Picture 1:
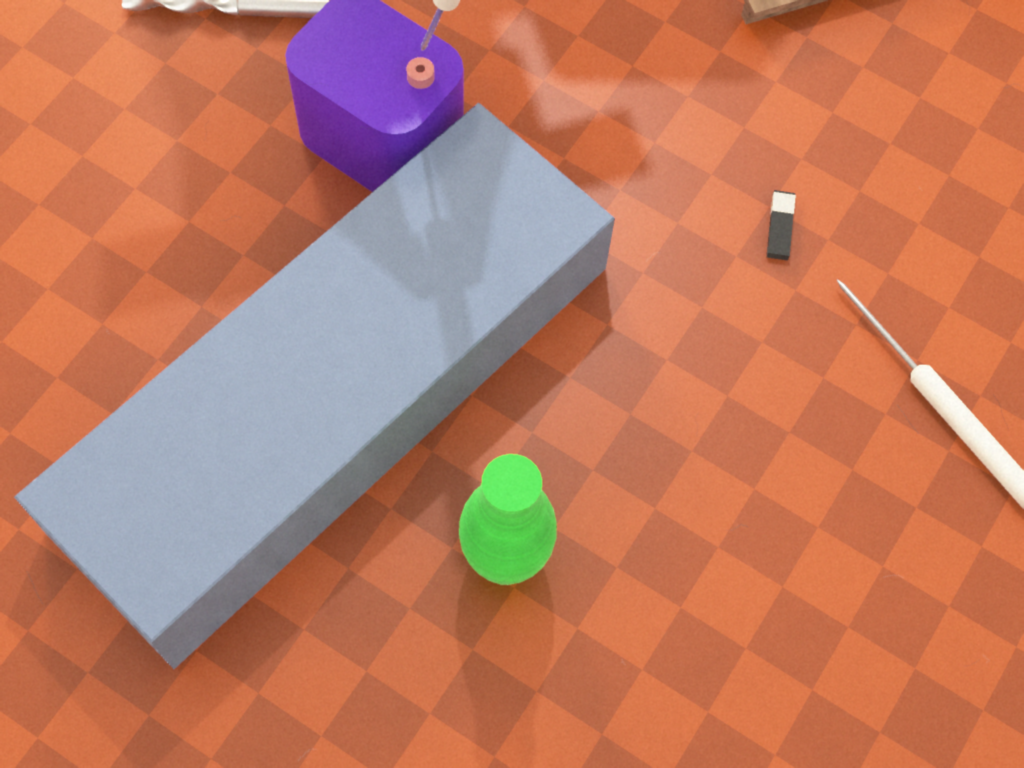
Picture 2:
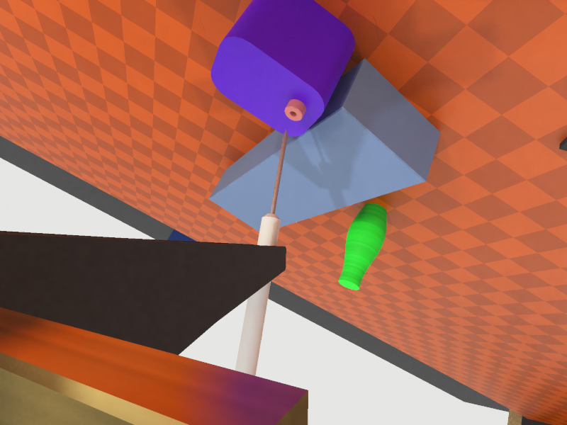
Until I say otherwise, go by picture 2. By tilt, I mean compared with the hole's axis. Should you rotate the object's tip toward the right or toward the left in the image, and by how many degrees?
Toward the right, 17°
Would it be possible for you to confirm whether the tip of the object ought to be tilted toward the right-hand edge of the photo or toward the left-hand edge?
It ought to be tilted toward the right-hand edge.
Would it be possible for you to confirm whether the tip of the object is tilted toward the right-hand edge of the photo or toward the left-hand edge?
It is tilted toward the left-hand edge.
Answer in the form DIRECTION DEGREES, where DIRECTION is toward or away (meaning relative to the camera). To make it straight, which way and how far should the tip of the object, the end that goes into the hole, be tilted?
away 7
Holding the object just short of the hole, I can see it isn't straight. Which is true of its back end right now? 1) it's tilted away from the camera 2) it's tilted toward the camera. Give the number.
1
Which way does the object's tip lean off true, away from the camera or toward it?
Toward
